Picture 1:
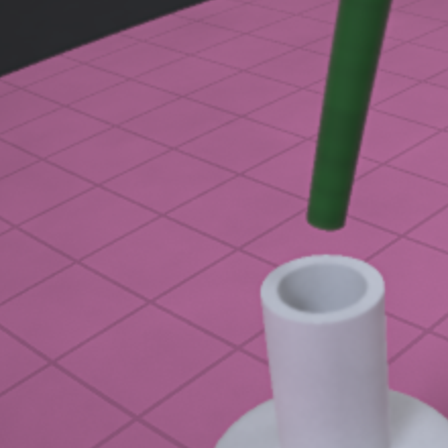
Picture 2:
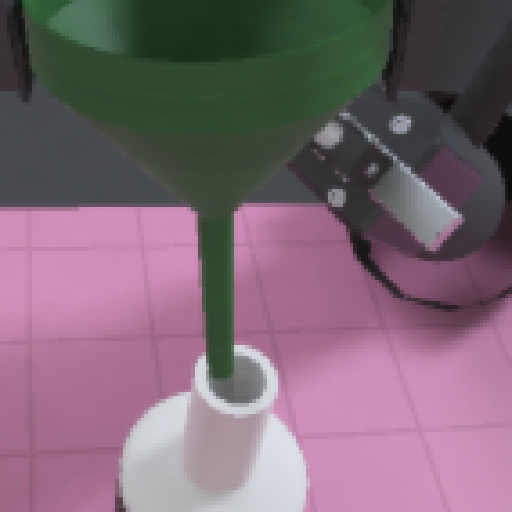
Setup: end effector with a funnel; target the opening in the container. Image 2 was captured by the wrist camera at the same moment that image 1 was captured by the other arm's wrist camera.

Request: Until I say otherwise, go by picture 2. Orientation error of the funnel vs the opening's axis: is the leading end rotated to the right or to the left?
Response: right
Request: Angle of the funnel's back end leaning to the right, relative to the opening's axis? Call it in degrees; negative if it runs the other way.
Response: -10
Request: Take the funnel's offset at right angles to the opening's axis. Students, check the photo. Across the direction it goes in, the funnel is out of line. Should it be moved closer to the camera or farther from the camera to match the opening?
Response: Farther
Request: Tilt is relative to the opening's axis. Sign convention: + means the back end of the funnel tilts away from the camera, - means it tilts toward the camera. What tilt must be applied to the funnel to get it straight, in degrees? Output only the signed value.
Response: -5
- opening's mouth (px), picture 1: (322, 287)
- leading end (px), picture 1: (325, 220)
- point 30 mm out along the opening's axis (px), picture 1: (310, 71)
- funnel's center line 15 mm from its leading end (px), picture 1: (343, 116)
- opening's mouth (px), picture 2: (236, 378)
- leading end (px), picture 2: (220, 369)
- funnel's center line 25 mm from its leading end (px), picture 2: (217, 265)
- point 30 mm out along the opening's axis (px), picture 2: (260, 273)
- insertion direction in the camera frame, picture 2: [-0.12, 0.77, 0.63]
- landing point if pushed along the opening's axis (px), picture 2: (215, 391)
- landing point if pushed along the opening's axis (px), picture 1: (328, 266)
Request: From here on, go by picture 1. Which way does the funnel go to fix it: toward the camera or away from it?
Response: Toward the camera, 5.1 mm.
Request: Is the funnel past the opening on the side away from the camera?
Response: Yes
